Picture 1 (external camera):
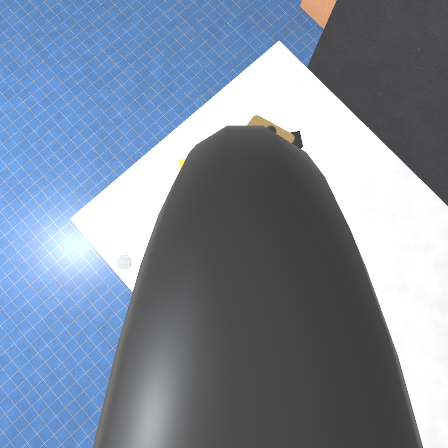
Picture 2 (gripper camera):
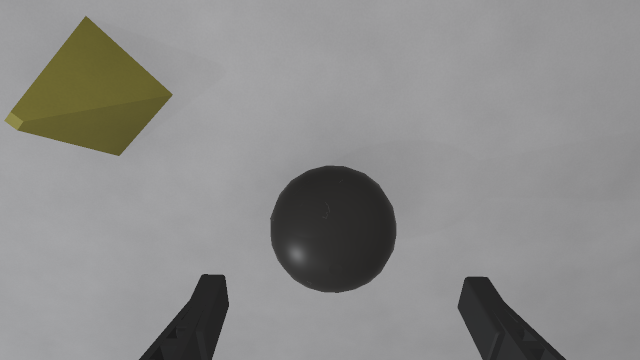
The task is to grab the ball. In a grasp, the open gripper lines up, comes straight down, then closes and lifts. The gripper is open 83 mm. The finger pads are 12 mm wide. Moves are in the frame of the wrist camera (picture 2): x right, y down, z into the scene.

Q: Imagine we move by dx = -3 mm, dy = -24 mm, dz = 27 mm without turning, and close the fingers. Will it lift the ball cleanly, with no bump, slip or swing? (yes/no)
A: yes
